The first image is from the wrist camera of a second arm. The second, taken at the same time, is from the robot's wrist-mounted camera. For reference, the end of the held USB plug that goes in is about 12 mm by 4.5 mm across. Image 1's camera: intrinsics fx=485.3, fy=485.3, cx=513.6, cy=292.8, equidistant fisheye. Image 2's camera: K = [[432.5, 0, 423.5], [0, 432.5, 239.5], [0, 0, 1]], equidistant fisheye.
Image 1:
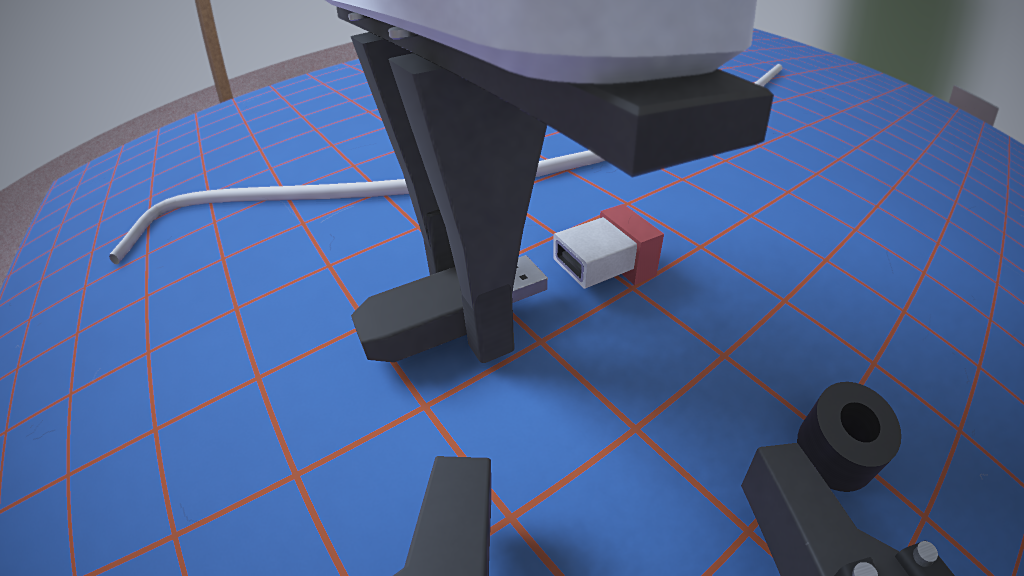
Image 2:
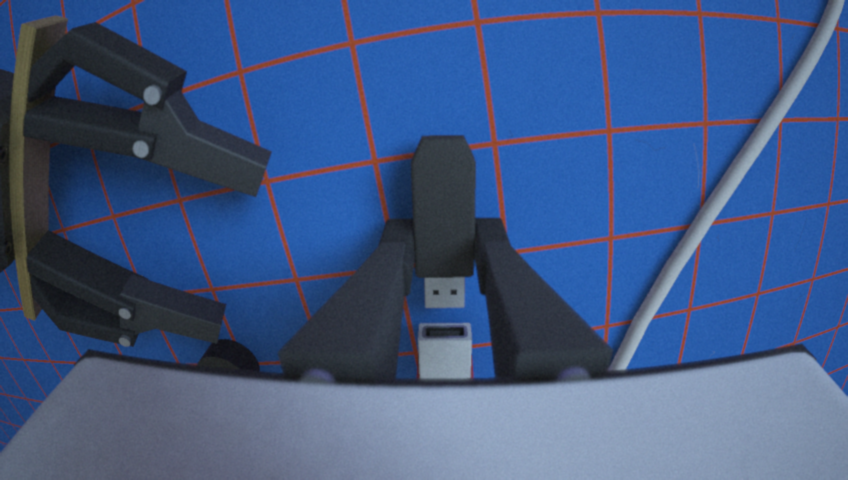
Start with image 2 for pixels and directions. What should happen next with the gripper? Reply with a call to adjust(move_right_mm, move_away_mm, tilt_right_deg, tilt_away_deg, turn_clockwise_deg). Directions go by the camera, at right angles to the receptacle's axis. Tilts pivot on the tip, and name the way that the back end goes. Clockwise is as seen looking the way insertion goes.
adjust(-0.1, 0.2, 0, 0, 0)
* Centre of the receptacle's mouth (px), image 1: (569, 260)
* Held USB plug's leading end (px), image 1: (536, 271)
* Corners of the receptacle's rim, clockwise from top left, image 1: (557, 242), (581, 265), (580, 279), (557, 256)
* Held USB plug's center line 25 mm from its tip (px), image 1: (454, 301)
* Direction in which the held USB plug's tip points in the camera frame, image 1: [0.88, -0.33, 0.34]
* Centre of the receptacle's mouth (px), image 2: (444, 331)
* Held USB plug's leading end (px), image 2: (444, 304)
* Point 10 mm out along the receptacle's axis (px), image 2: (444, 305)
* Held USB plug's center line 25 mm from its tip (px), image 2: (444, 229)
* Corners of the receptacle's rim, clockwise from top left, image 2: (425, 327), (463, 327), (464, 336), (425, 336)
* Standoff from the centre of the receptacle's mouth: 10.7 mm
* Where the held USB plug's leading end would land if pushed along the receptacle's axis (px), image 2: (445, 332)
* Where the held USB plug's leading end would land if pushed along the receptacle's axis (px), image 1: (569, 259)
